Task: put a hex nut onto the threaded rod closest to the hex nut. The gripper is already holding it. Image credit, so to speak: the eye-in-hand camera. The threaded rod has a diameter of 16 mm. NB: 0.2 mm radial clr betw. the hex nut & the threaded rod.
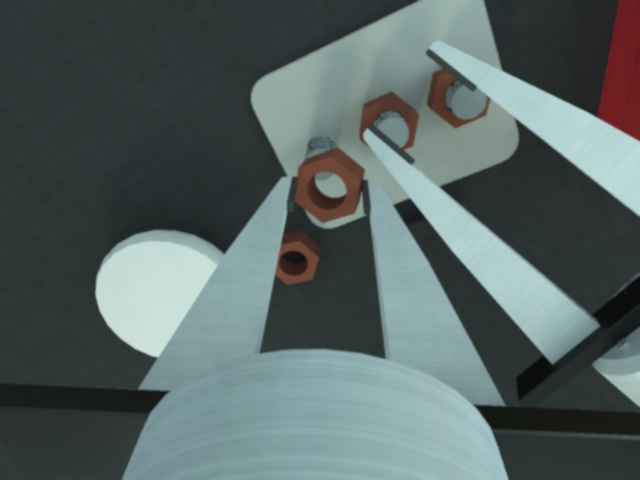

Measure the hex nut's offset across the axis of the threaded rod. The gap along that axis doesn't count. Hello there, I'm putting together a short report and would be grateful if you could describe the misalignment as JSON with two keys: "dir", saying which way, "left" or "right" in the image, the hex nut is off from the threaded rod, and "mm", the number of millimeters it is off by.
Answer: {"dir": "right", "mm": 6.4}
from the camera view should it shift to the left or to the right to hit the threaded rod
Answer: to the left
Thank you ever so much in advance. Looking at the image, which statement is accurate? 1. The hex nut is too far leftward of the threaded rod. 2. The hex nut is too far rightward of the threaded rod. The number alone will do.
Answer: 2
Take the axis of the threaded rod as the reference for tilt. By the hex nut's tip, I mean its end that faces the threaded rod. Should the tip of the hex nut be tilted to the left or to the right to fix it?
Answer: The tip should be tilted to the left.
